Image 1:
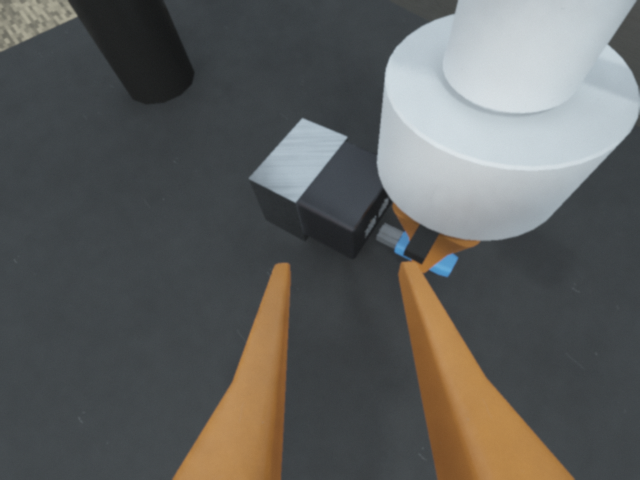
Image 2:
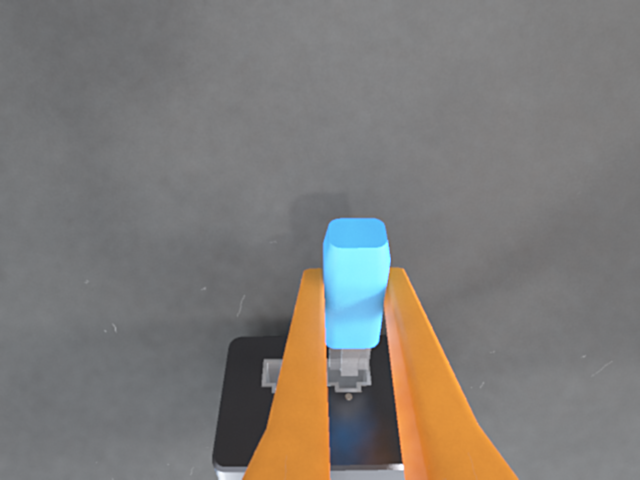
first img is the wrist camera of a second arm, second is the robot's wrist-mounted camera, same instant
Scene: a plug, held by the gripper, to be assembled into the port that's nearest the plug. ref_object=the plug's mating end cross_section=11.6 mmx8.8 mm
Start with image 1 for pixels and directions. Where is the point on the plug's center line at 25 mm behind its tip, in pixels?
(413,247)
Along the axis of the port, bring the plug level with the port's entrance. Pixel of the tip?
(370,226)
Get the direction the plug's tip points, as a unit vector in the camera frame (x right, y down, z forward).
[-0.83, -0.45, 0.32]
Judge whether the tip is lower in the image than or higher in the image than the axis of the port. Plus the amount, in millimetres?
0 mm
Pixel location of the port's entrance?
(370,227)
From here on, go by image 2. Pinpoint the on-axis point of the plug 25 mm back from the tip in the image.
(351,309)
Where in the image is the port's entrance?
(347,371)
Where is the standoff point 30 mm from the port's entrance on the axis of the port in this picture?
(351,314)
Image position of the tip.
(348,360)
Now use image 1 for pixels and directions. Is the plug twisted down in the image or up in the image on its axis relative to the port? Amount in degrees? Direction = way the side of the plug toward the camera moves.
0°
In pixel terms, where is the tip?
(380,231)
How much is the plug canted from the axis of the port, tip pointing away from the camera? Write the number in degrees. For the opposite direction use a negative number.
0
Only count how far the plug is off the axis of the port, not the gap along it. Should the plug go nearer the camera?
No
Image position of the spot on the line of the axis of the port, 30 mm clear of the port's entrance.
(408,246)
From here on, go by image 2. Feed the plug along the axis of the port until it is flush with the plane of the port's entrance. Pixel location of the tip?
(347,374)
